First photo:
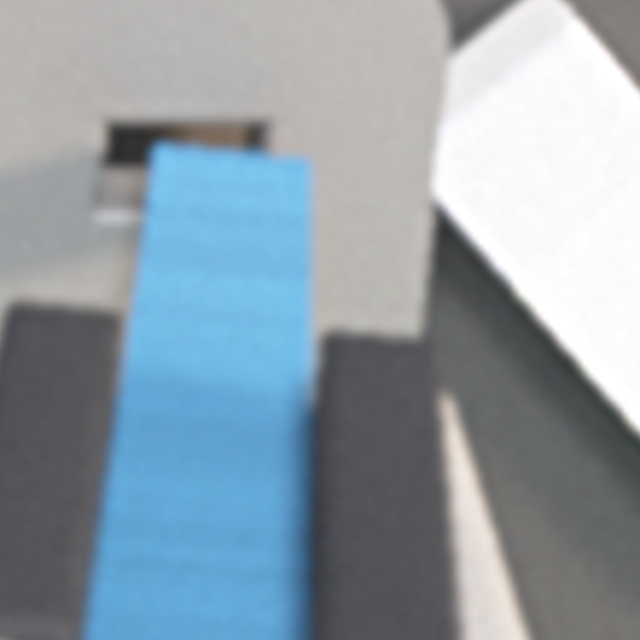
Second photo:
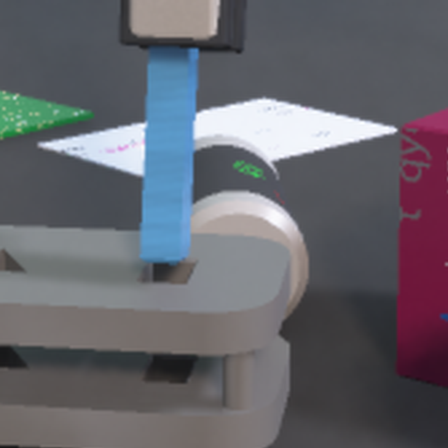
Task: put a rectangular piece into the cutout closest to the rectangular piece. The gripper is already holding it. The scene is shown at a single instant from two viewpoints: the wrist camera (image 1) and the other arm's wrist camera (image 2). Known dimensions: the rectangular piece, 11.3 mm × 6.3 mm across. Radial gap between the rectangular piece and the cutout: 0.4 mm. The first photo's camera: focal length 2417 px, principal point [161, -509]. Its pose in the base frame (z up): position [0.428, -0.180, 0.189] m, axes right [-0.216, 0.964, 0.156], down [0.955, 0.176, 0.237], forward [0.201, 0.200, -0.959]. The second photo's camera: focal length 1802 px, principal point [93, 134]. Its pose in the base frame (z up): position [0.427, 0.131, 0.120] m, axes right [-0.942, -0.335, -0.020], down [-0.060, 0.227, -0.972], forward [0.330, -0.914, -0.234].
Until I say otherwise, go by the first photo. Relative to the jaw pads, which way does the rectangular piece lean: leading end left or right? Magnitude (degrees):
0.0 degrees
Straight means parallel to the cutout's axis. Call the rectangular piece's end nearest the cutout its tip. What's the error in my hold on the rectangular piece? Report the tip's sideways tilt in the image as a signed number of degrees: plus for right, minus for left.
11.5°
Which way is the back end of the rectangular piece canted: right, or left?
It's canted left.
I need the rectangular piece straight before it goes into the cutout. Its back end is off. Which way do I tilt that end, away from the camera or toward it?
Away from the camera.
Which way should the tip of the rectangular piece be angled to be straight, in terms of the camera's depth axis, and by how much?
Toward the camera, 5.8°
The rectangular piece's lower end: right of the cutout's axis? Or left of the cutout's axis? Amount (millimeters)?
2.9 mm right
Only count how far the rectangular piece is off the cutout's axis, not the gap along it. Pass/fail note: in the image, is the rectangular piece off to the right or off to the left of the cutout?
Off to the right
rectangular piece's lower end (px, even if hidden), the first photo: [231, 188]
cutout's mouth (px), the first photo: [183, 170]
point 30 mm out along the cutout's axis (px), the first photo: [264, 417]
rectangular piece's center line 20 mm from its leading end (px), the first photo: [220, 339]
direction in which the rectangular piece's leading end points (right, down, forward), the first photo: [0.07, -0.21, 0.98]
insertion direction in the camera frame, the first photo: [-0.16, -0.24, 0.96]
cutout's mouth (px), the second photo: [167, 270]
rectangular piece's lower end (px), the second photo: [164, 260]
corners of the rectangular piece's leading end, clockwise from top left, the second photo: [144, 262], [154, 257], [184, 258], [176, 263]
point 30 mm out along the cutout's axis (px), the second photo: [165, 89]
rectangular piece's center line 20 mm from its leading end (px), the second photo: [170, 135]
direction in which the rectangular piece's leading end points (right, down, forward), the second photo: [-0.04, 1.00, 0.02]
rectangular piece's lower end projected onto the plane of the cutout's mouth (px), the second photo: [165, 276]
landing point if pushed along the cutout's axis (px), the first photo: [225, 169]
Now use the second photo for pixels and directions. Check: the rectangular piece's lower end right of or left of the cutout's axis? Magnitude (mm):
0.4 mm left
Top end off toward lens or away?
away
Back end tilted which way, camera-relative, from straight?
Away from the camera.
